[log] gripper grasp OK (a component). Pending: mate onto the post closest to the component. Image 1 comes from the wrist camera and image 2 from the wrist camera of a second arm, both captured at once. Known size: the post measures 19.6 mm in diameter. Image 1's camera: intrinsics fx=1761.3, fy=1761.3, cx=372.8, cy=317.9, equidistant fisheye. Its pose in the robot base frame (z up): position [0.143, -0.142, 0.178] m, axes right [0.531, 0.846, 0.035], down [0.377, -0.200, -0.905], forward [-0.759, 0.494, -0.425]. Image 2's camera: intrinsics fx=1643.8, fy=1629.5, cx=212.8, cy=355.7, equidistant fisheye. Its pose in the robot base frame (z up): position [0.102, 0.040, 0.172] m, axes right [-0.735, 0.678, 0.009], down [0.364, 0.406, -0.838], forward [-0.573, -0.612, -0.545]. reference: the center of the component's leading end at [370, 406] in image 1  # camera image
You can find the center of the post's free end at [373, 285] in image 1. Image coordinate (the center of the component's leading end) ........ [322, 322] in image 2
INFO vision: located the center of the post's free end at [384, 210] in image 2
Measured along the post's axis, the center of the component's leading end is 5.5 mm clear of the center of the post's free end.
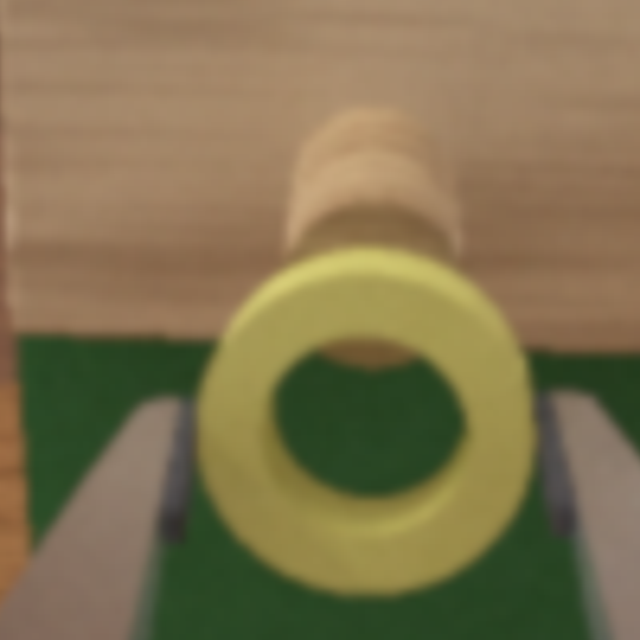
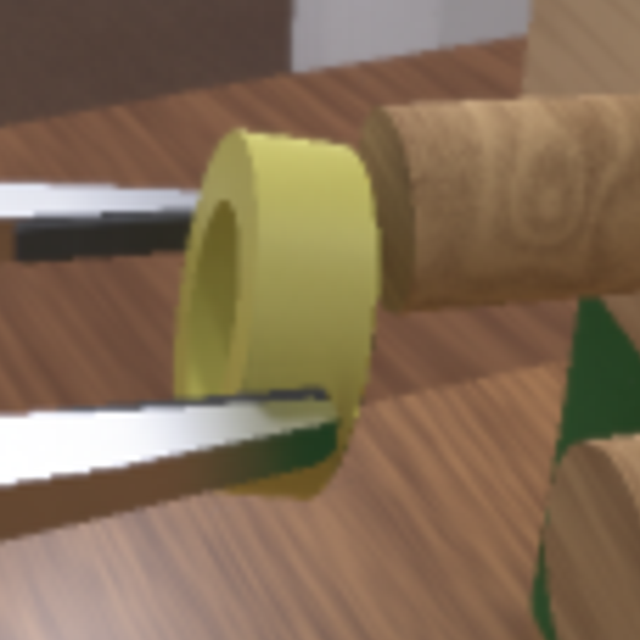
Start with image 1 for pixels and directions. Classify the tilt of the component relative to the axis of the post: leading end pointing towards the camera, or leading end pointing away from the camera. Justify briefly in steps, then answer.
Leading end at [370, 406]
10 mm back along its center line: [364, 434]
If it were straight, that would be at [370, 451]
The difference has a component of 16.3 px towards the camera
At about 8.52 px/mm, that's 16.3 / 8.52 = 1.9 mm
Its back end leans asin(1.9 / 10) = 11° that way, so its leading end points away from the camera
Answer: away
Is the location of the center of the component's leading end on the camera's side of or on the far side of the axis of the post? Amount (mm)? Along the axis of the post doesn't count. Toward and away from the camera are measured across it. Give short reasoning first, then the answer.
Image 1: leading end at [370, 406], post at [373, 285]
Image 2: leading end at [322, 322], post at [384, 210]
Let g be the gap along the axis, d the offset away from image 1's camera, and s the offset to the right in image 1
s ≈ -0.1 mm
In image 1 it looks 13.0 mm out along the axis: 0.41 g + 0.91 d = 13.0
In image 2 it looks 6.7 mm out along the axis: 0.96 g + 0.12 d - 0.23 s = 6.7
Solving: g = 5.5 mm, d = 11.8 mm
Answer: 11.8 mm to the far side
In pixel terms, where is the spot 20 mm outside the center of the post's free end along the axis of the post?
[372, 369]
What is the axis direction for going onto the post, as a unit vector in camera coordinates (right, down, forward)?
[0.00, -0.42, 0.91]
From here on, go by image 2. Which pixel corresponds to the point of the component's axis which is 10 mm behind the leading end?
[220, 311]
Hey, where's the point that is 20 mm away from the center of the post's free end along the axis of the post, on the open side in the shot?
[171, 226]
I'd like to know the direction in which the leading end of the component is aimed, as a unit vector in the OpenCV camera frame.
[0.97, 0.10, 0.21]
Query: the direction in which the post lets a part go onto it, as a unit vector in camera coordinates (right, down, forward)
[0.98, -0.09, 0.16]
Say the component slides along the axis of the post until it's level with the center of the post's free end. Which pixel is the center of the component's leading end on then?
[377, 318]
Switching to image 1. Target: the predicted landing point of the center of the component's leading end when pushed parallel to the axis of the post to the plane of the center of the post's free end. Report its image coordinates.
[370, 382]
